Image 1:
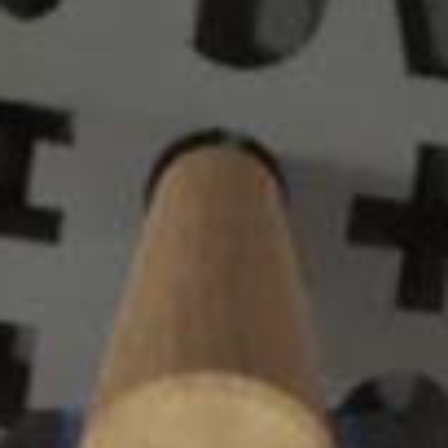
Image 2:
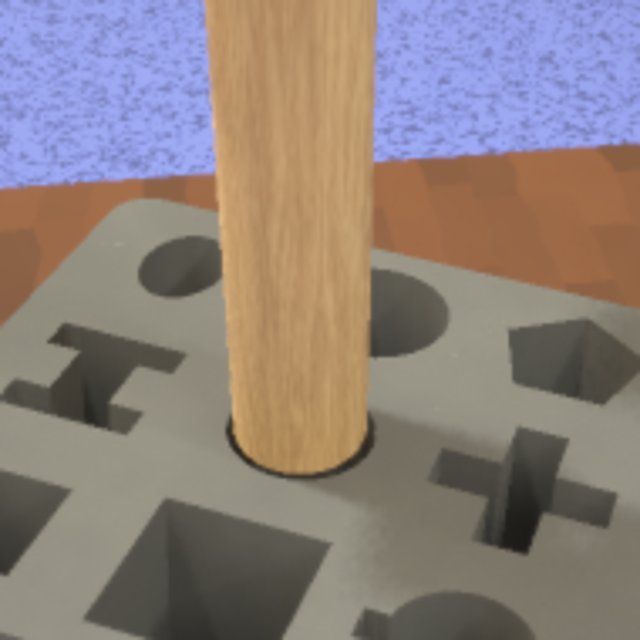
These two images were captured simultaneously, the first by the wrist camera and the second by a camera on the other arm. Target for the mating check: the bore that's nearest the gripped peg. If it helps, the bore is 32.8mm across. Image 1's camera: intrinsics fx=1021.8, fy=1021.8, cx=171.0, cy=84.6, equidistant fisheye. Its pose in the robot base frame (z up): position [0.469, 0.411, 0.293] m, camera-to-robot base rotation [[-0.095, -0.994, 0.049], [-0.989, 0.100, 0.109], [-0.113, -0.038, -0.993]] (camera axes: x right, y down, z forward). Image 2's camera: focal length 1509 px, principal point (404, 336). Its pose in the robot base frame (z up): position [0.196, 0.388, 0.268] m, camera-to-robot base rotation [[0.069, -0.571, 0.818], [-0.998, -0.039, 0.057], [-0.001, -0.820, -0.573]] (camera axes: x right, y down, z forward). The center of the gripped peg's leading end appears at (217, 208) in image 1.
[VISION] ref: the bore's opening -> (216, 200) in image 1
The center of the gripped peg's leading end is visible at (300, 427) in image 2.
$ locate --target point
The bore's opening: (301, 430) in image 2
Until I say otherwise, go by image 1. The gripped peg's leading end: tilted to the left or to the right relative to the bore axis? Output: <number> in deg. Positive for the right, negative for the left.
0

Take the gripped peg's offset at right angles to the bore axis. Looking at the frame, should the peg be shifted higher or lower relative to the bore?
Higher

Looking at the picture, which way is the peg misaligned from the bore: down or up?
Down
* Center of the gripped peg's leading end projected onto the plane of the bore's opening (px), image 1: (217, 207)
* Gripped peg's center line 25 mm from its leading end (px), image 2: (298, 345)

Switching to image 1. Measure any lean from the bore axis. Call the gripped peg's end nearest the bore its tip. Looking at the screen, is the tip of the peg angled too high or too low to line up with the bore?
Too high

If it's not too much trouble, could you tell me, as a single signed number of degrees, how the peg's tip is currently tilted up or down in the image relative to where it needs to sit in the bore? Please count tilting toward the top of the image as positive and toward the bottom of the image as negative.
+9°
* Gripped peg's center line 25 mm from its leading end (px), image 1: (216, 237)
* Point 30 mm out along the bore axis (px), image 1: (216, 213)
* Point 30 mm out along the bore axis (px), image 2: (305, 318)
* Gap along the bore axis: 2.1 mm
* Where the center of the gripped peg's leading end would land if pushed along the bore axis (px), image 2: (300, 434)
